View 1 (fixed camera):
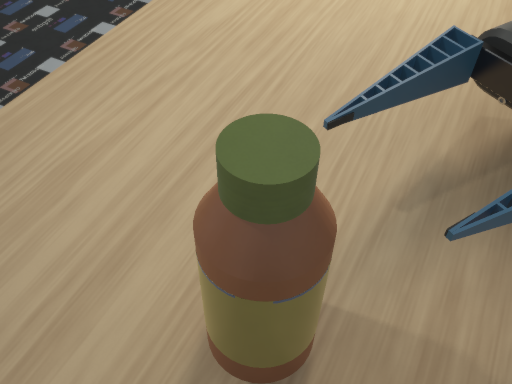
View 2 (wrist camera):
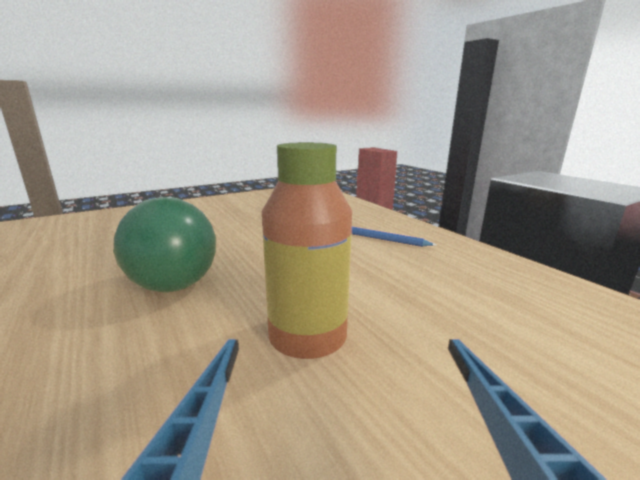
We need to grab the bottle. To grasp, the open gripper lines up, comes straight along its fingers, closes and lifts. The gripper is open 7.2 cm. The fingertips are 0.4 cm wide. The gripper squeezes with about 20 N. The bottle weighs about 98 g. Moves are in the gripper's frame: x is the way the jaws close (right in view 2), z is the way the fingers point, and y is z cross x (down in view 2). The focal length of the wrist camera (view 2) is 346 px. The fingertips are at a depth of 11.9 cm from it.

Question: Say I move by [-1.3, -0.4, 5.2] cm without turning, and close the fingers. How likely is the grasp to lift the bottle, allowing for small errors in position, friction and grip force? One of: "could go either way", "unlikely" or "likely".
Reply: unlikely

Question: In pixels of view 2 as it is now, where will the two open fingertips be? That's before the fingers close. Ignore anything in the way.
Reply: [234, 268] and [384, 268]
